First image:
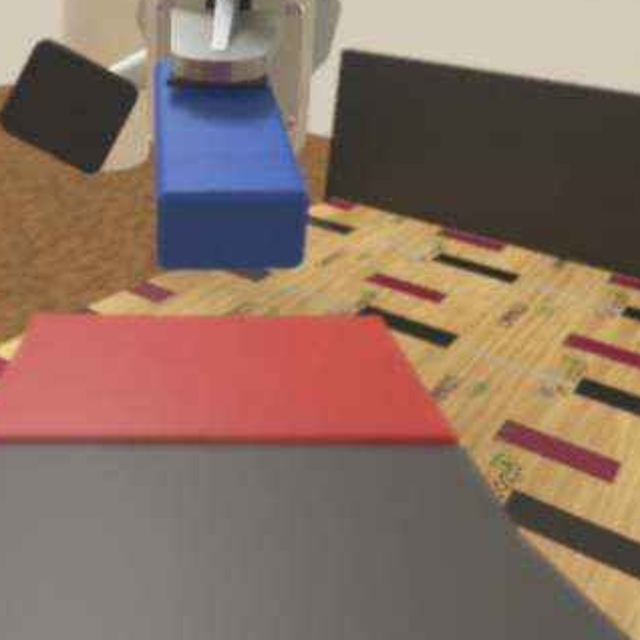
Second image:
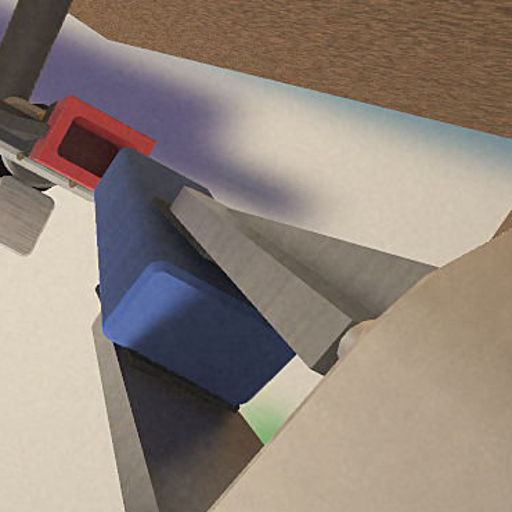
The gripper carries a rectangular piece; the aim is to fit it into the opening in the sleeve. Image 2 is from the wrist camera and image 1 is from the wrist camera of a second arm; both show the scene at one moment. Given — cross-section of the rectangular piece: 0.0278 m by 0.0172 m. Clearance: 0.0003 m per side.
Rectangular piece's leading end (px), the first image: (232, 235)
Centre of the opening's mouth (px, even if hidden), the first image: (206, 430)
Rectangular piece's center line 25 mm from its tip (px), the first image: (221, 169)
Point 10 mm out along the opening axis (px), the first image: (205, 394)
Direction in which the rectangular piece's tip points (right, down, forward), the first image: [0.06, 0.47, -0.88]
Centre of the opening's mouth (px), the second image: (97, 150)
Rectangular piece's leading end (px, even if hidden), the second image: (150, 192)
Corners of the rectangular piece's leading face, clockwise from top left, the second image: (125, 148), (206, 192), (174, 234), (96, 191)
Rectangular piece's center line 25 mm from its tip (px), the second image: (163, 230)
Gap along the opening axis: 58.3 mm
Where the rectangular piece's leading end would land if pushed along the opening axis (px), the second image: (98, 177)
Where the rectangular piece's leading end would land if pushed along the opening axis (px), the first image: (256, 358)
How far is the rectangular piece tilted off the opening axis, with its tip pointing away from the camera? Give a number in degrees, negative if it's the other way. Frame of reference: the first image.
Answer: 19
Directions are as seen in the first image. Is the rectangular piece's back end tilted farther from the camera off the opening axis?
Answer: No
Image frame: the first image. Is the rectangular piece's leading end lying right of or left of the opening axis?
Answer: Right
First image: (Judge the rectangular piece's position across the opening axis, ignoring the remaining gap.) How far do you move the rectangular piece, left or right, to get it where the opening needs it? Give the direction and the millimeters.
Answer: 6.6 mm left
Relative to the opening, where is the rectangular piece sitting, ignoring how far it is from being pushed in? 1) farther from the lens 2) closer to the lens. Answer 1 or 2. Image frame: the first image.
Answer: 2
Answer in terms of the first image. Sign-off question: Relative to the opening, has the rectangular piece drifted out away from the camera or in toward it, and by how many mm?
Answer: In toward the camera, 8.2 mm
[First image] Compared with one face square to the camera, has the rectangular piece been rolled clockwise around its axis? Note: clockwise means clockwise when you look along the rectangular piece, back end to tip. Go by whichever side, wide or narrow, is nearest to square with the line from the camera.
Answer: No
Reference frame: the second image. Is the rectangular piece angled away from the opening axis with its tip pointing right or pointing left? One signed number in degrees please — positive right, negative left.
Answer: 11
